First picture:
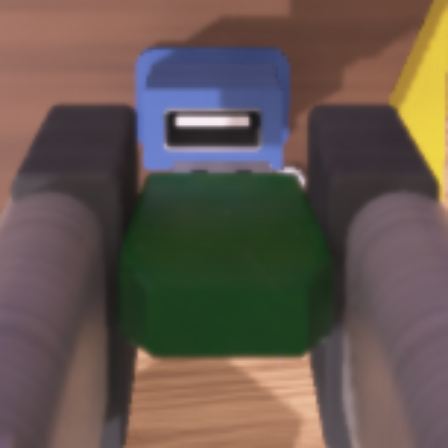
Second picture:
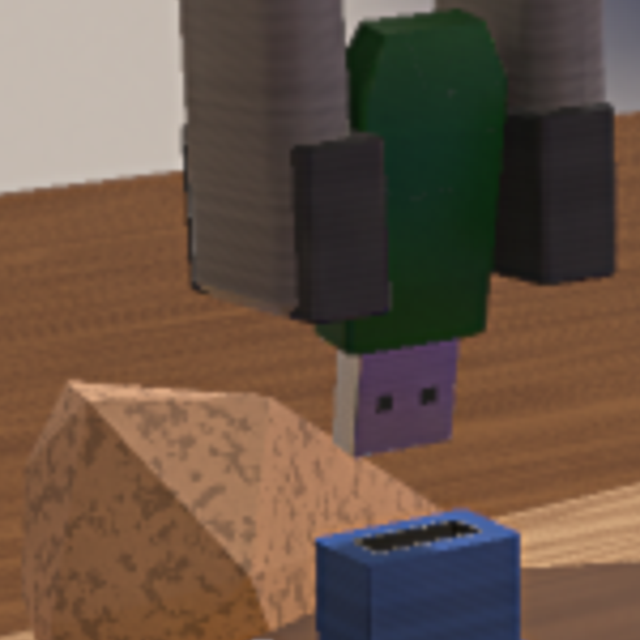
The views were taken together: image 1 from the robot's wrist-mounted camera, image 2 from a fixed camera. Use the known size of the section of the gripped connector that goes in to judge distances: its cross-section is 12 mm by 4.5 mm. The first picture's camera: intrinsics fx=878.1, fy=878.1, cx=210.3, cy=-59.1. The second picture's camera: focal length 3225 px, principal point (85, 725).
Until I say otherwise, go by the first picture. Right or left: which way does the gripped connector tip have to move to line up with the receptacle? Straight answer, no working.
left

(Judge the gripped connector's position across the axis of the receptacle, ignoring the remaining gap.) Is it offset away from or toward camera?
Away

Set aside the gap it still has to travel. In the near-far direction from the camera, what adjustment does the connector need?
Move it nearer the camera.

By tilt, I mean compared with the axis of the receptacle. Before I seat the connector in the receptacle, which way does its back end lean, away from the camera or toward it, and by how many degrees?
Toward the camera, by 9 degrees.

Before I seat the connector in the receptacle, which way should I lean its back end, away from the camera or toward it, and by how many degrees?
Away from the camera, by 9 degrees.

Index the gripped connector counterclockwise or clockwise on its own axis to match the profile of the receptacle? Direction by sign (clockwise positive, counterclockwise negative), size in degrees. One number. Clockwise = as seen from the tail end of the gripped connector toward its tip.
0

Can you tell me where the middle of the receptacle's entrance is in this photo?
(212, 129)

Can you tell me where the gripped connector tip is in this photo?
(221, 179)

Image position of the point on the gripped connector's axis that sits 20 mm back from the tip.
(223, 226)

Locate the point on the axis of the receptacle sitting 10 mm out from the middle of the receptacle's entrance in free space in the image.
(213, 156)

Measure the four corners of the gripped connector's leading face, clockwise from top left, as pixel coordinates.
(172, 161), (269, 161), (269, 197), (172, 197)

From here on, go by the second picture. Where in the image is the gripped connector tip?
(391, 442)

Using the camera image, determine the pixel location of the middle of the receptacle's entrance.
(416, 536)

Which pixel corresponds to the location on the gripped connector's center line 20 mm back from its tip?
(405, 260)

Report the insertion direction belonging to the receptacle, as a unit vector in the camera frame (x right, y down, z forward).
[0.05, 0.94, 0.34]

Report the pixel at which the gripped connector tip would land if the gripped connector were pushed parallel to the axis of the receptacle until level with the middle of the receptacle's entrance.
(393, 530)

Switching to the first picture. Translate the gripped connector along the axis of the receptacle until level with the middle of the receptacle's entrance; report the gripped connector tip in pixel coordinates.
(220, 151)
